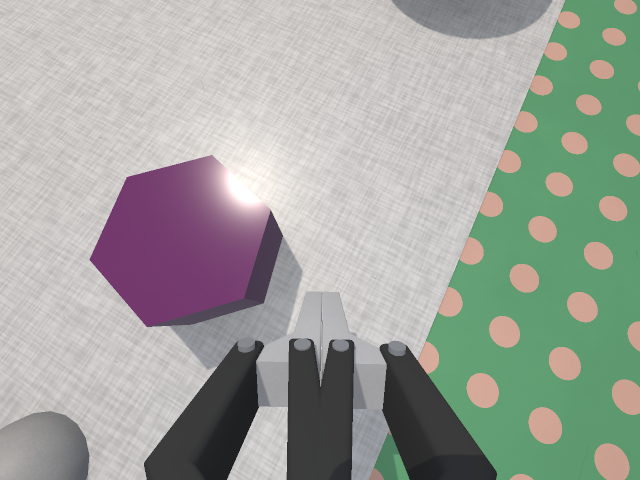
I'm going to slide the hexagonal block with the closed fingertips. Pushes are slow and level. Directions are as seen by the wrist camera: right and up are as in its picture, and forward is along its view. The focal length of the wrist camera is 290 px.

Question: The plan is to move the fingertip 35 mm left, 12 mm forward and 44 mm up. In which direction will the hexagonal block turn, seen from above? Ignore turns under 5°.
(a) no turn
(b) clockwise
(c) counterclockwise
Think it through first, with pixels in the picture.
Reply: The push goes from (322, 307) to (244, 202).
In the picture, it goes mostly up.
The center of mass is at (201, 245). Projected to the push's height, it's at (192, 240).
The push's line passes right of the center of mass.
Pushing up, right of the center of mass, turns it counterclockwise.
Answer: c

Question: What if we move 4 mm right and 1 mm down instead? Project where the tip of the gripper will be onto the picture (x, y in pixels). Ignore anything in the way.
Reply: (332, 309)

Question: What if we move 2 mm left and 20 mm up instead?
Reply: (317, 258)
